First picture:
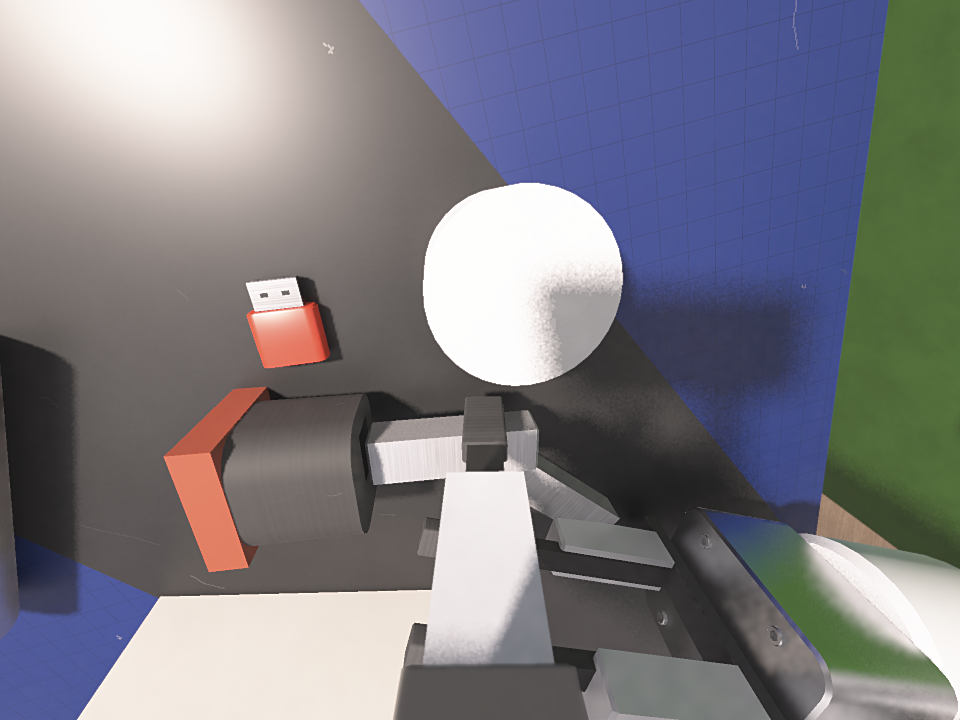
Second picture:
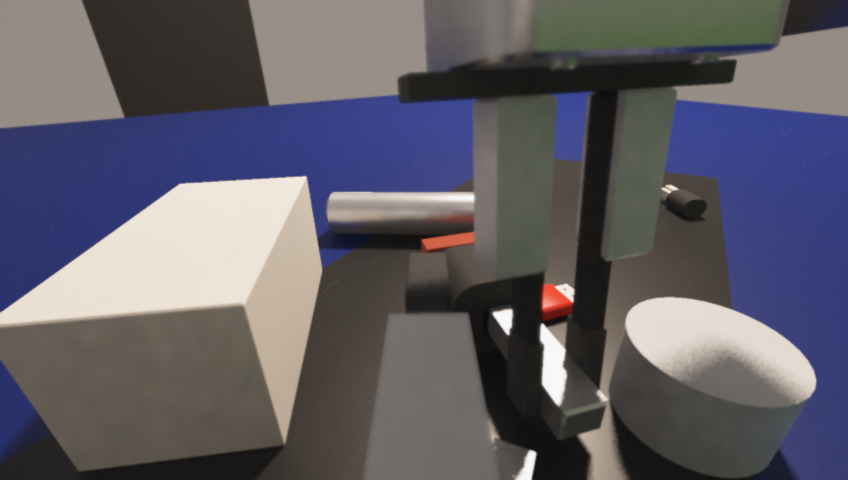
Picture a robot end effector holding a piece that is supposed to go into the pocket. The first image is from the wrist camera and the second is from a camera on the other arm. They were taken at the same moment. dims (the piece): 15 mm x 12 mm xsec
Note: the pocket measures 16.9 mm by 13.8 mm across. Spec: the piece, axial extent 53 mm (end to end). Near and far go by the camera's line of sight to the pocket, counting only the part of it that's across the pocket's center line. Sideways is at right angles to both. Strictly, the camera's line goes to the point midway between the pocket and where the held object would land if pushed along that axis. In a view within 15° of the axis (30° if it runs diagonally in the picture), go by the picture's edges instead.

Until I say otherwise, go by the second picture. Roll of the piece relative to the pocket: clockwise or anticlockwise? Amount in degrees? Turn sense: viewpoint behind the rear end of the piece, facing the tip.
0°
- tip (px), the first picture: (369, 453)
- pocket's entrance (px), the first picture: (365, 447)
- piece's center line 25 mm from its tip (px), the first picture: (449, 446)
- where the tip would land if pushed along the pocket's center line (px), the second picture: (502, 312)
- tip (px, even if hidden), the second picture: (504, 315)
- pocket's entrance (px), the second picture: (501, 320)
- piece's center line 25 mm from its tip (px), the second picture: (535, 357)

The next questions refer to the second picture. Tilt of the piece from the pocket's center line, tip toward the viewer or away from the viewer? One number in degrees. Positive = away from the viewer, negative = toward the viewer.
0
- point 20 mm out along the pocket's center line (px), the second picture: (524, 352)

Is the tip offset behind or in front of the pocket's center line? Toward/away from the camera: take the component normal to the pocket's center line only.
in front
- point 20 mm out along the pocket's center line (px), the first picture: (428, 442)
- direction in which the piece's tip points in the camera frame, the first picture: [-0.99, 0.06, -0.11]
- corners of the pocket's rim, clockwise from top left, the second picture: (483, 310), (520, 303), (517, 329), (482, 337)
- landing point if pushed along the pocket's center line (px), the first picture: (363, 453)
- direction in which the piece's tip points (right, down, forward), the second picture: [-0.27, -0.43, 0.86]

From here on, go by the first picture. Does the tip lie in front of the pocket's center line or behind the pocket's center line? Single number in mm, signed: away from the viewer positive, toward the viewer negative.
-3.4

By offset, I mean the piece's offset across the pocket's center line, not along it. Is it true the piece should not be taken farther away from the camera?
No
